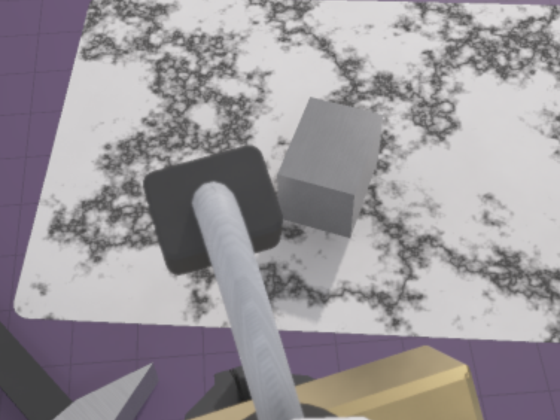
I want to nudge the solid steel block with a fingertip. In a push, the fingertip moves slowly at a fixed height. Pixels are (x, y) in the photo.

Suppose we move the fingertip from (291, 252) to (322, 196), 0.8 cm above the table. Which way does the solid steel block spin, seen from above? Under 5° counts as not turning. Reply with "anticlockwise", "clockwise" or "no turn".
no turn

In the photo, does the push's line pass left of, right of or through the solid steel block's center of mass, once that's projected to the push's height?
Through it

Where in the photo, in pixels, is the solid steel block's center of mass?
(330, 167)

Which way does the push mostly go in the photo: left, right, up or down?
up
